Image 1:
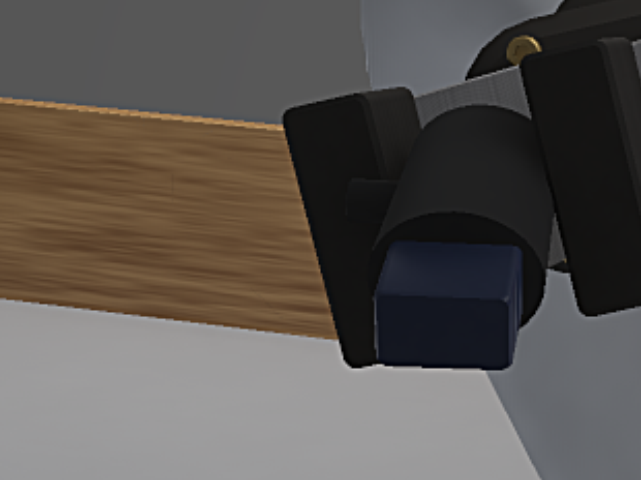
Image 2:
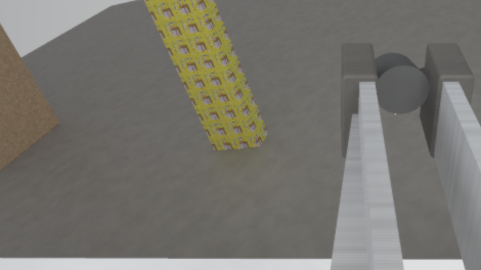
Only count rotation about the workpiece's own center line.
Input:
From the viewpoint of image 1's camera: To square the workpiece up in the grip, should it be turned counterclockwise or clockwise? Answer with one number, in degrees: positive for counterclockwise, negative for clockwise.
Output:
+17
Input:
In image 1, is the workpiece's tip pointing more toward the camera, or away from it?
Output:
Toward
